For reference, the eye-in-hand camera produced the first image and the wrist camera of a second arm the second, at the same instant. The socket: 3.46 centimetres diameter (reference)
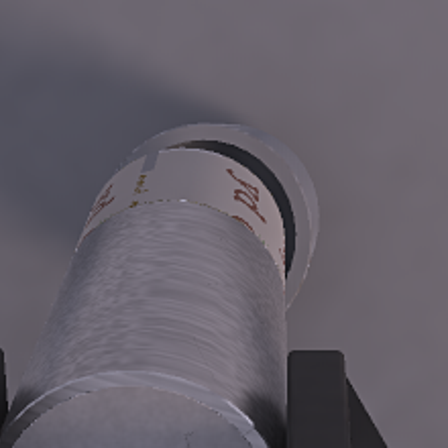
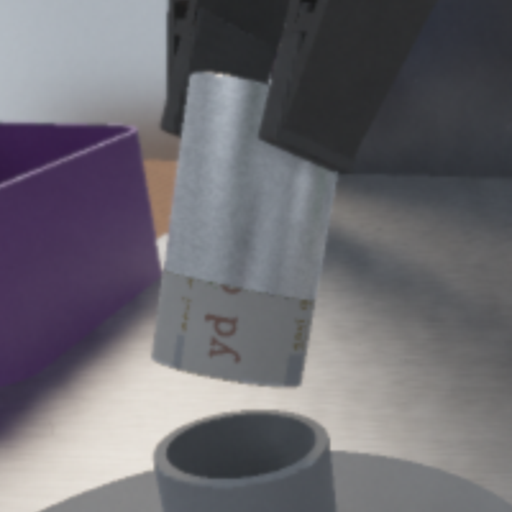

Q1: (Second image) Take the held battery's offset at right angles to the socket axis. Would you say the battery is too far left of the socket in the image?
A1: Yes

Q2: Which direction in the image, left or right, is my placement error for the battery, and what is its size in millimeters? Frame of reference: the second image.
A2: Left, 1 mm

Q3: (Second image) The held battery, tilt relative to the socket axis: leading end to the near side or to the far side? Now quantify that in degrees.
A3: 14.1° to the near side

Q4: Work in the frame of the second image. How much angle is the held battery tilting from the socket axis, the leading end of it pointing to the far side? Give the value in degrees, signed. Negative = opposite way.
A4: -14.1

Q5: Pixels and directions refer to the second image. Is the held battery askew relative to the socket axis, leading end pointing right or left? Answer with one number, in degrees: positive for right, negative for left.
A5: -16.4
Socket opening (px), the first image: [202, 235]
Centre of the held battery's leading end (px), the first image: [186, 240]
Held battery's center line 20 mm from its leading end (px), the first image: [173, 304]
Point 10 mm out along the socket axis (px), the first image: [194, 241]
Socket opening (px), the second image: [242, 444]
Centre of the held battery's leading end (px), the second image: [227, 372]
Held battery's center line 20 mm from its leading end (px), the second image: [241, 285]
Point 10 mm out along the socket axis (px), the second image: [236, 405]
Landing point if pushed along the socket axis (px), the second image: [238, 445]
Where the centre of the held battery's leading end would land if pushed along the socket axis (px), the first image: [202, 229]
